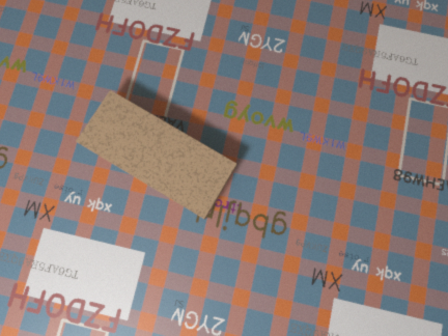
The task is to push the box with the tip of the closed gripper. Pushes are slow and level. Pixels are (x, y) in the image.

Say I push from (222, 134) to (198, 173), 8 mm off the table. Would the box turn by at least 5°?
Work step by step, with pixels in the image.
In the image, it goes mostly down.
The center of mass is at (158, 154).
The push's line passes right of the center of mass.
Pushing down, right of the center of mass, turns it clockwise.
Answer: Yes
